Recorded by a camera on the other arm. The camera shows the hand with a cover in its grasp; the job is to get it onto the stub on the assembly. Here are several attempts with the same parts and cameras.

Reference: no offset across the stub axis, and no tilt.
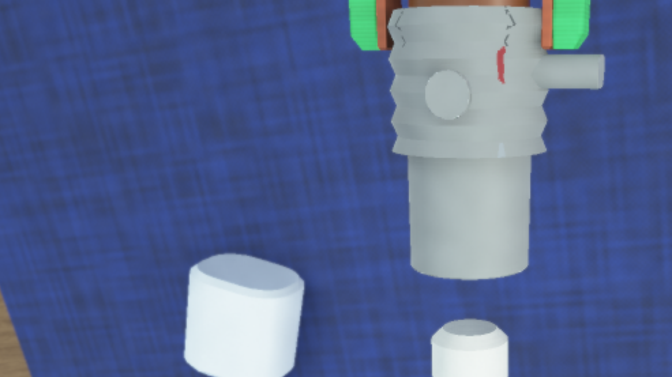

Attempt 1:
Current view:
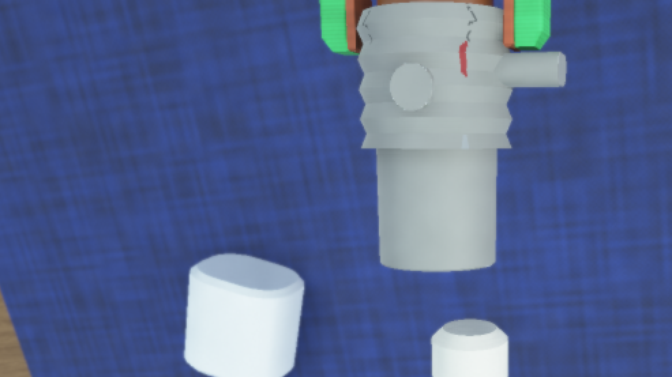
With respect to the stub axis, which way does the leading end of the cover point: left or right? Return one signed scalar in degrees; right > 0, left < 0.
0
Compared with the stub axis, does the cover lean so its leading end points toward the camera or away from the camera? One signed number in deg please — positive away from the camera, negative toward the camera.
-5
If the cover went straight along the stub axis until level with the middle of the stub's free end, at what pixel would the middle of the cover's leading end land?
(439, 324)
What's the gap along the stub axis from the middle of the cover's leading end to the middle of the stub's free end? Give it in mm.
11 mm

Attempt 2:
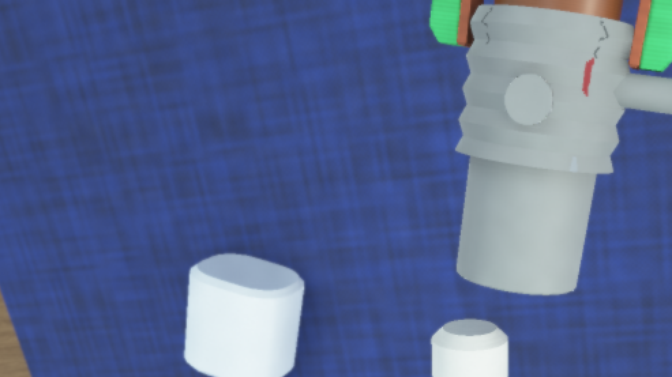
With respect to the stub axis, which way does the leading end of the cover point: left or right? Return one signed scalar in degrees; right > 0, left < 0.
-7
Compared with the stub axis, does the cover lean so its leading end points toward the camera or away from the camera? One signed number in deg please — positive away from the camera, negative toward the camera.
-1
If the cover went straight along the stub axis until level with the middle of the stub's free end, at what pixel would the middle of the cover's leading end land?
(514, 337)
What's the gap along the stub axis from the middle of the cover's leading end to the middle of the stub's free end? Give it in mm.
10 mm

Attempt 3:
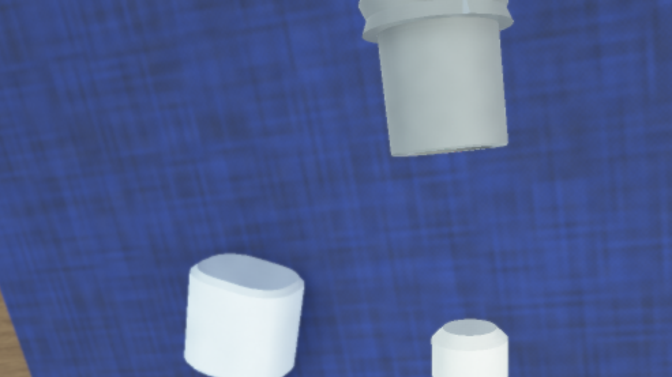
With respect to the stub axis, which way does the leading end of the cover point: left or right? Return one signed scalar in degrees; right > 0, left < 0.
5
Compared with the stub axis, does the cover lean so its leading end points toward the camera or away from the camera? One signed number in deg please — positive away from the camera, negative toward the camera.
-7
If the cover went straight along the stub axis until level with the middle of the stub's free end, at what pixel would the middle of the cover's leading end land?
(451, 316)
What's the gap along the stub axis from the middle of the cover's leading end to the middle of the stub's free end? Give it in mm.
29 mm

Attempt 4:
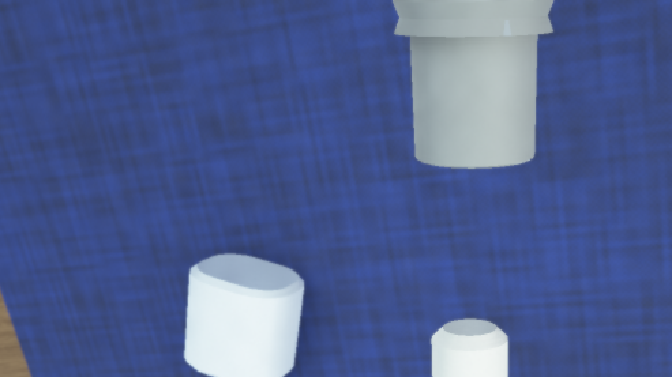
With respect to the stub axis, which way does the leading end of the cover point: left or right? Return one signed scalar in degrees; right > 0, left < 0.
1
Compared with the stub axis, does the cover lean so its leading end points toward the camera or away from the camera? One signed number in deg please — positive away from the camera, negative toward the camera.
5
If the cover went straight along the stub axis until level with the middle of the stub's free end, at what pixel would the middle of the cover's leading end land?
(474, 319)
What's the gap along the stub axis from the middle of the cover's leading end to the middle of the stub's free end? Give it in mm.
28 mm

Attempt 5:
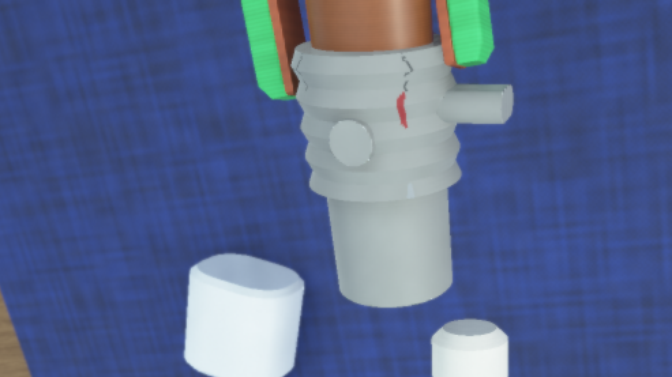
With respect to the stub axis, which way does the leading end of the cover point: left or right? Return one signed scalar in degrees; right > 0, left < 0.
3
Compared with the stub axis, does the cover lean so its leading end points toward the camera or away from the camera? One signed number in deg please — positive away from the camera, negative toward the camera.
9
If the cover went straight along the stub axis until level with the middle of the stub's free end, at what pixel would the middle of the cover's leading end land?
(397, 322)
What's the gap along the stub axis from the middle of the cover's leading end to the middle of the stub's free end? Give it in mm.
7 mm

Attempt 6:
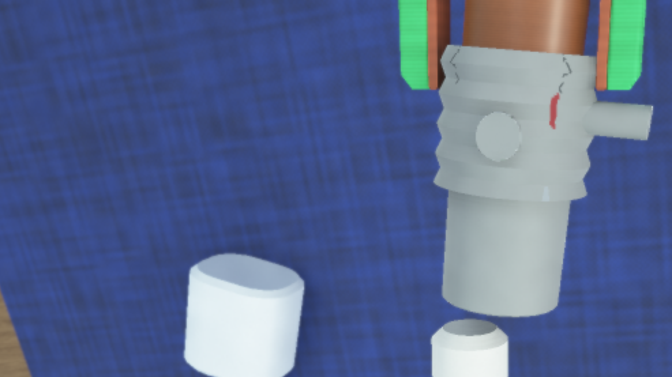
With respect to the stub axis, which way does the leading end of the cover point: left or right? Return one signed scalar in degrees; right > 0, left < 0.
-4
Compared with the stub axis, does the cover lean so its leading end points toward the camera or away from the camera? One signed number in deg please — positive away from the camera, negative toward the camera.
1
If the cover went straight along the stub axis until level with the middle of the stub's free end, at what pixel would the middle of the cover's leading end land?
(499, 330)
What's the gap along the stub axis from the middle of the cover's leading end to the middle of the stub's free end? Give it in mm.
6 mm

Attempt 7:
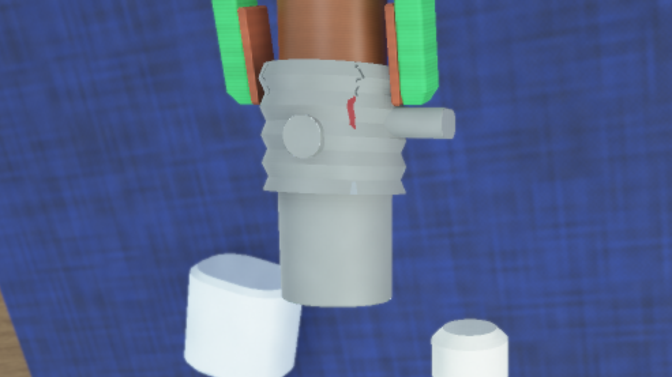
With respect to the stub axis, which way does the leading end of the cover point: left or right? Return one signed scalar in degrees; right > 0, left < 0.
-2
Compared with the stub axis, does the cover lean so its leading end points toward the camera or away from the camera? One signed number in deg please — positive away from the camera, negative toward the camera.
-6
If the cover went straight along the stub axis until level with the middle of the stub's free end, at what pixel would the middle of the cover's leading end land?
(338, 315)
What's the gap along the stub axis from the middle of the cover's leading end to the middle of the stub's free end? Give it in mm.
3 mm
